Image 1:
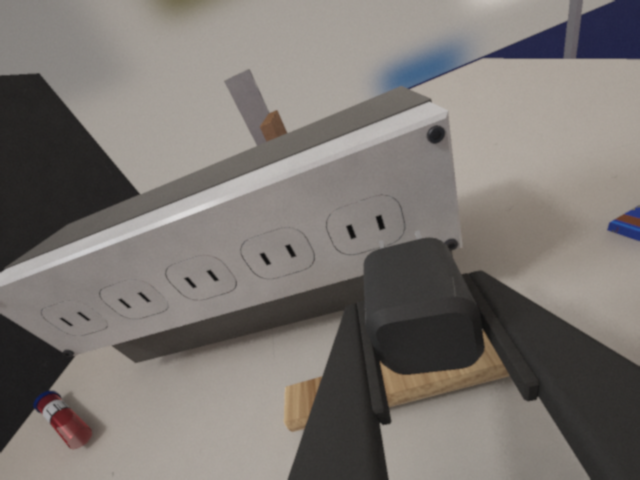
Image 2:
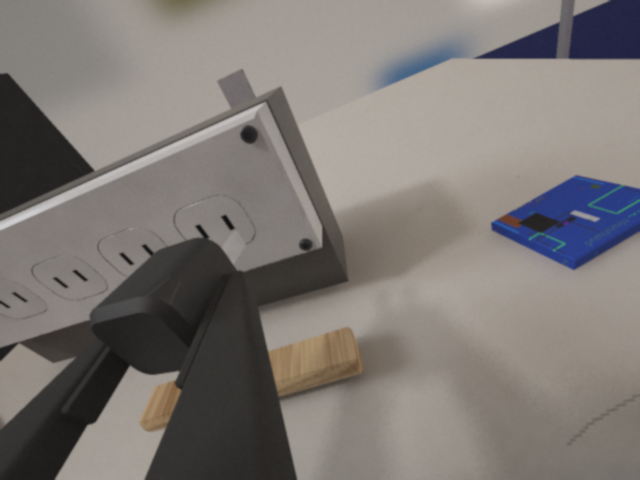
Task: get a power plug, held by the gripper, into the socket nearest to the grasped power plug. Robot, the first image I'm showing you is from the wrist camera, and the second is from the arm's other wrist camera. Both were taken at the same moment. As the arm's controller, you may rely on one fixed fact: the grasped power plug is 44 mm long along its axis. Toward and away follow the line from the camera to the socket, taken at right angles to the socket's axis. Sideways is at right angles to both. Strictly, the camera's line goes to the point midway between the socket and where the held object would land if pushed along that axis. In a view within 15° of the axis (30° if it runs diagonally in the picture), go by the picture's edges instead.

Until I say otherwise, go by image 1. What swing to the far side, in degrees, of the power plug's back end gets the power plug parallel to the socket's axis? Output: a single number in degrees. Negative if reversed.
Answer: 4.7
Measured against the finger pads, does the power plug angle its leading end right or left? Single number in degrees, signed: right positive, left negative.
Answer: 5.1
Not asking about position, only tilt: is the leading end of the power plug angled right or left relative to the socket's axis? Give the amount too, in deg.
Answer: right, 5.1 deg
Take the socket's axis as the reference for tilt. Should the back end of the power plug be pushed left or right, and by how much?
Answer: Right, 5.1°
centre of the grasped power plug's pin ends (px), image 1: (400,242)
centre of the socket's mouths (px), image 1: (365,227)
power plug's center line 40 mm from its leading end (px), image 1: (423,333)
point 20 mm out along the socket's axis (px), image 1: (373,257)
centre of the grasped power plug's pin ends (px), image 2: (225,242)
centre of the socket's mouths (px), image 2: (215,227)
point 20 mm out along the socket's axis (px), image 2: (197,257)
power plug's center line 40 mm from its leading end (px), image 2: (157,333)
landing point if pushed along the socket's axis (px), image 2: (236,218)
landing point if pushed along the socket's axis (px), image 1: (390,218)
